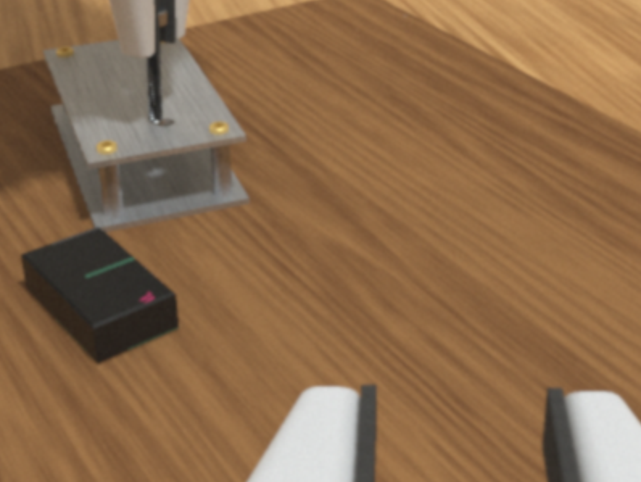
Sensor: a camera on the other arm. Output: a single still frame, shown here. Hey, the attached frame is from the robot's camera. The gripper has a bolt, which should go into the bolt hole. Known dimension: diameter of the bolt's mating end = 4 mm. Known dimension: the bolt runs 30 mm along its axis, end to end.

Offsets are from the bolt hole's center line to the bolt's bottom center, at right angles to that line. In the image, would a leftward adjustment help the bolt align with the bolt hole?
No
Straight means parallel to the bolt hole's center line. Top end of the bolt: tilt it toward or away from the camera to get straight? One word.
toward
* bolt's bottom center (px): (155,120)
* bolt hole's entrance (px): (165,122)
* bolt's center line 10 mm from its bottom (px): (154,83)
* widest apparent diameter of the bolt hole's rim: 18 px
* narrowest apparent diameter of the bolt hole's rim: 8 px
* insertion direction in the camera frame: [-0.01, 0.90, 0.44]
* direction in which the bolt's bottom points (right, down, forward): [-0.04, 0.94, 0.35]
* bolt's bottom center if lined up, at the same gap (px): (165,121)
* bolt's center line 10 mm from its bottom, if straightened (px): (152,85)
